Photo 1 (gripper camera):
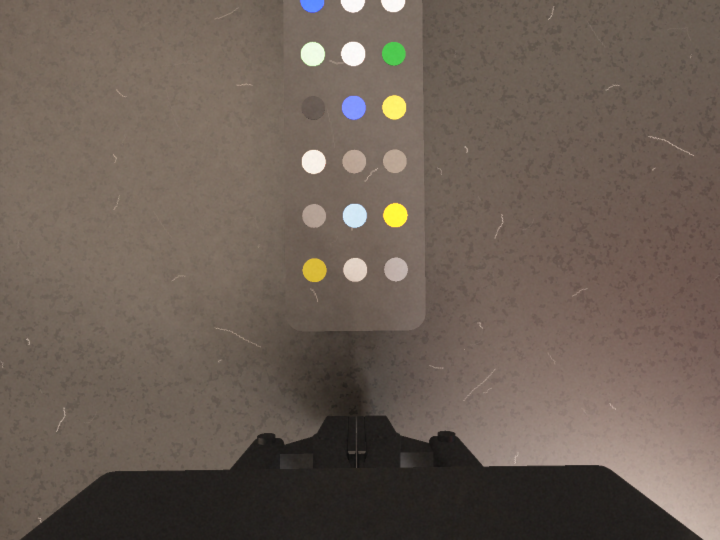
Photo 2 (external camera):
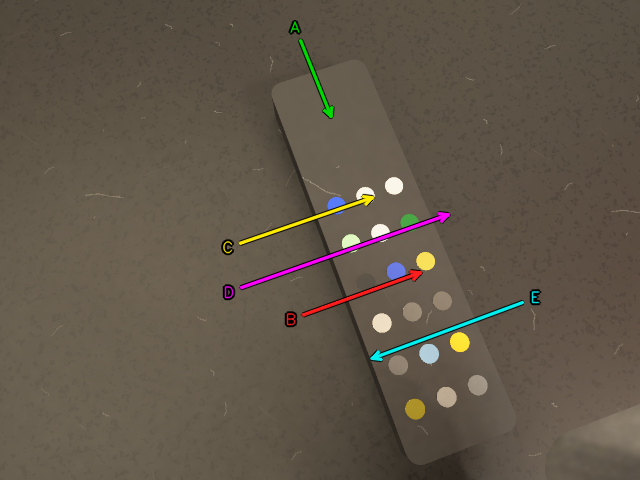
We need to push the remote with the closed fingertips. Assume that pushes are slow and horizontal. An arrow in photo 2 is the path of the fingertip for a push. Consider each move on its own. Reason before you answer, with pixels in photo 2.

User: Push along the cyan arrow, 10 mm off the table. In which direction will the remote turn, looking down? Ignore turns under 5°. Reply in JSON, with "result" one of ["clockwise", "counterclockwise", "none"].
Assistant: Center of mass: [381, 247]
Path: [522, 302] to [372, 358]
Looking along the push, its line passes 39 mm left of the center of mass.
Pushing on the left turns it clockwise.
Answer: {"result": "clockwise"}

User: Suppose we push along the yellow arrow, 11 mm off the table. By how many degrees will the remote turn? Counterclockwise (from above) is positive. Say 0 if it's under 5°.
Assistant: Center of mass: [381, 247]
Path: [240, 243] to [372, 197]
Looking along the push, its line passes 20 mm left of the center of mass.
Pushing on the left turns it clockwise.
Answer: -24
